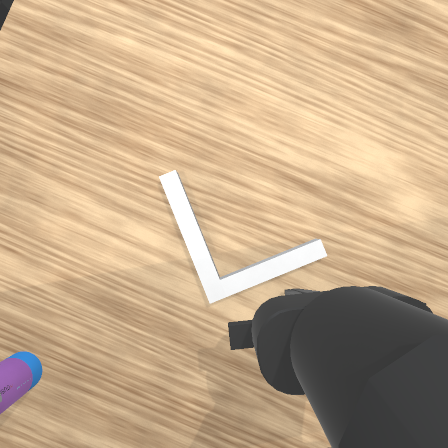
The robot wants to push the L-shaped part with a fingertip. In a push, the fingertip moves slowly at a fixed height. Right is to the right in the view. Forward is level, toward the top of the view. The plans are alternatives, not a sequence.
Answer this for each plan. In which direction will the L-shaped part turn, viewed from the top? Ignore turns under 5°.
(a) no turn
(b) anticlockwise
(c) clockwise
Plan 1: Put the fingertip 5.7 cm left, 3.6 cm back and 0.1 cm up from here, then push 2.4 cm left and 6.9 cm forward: c
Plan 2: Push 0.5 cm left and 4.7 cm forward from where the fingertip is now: b
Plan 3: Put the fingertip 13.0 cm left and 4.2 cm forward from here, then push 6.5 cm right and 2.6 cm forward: c
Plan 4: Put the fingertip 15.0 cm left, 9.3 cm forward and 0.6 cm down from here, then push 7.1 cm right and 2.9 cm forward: c
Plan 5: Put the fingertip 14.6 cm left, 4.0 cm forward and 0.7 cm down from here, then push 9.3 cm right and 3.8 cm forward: c
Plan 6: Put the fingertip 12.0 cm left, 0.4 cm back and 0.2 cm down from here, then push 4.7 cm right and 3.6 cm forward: a
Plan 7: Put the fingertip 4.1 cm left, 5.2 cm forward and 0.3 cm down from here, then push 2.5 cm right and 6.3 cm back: c
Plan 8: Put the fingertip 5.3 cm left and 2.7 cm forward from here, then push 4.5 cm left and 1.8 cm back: c
